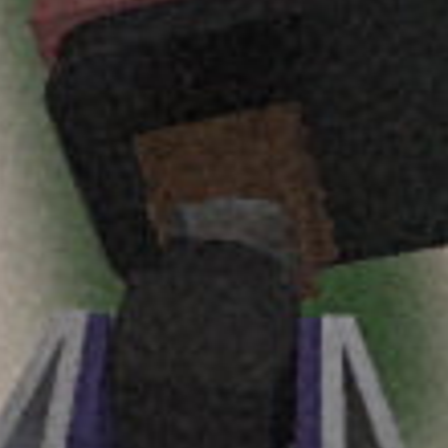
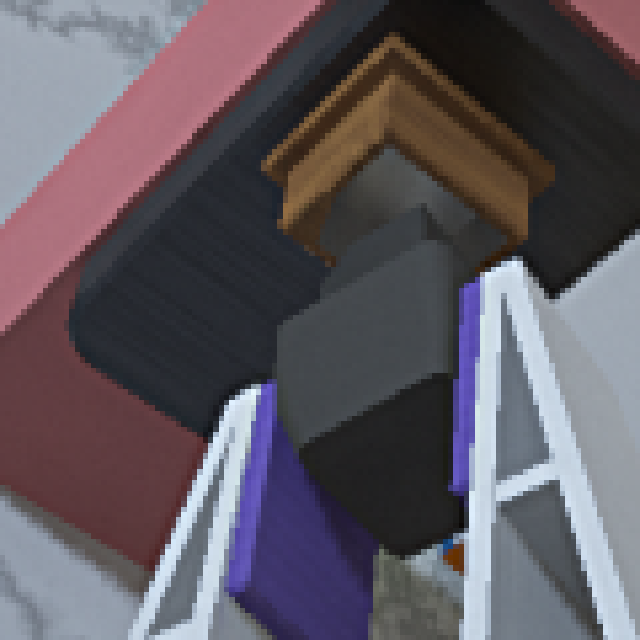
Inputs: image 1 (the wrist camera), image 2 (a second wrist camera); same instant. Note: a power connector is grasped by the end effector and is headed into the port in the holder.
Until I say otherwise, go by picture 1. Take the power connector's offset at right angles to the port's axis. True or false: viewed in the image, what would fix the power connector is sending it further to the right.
True
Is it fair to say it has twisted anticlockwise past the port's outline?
No
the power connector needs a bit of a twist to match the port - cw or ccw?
ccw
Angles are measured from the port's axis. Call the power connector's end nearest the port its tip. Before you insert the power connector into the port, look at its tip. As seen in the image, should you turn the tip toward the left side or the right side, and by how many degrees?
The left side, 5.4 degrees
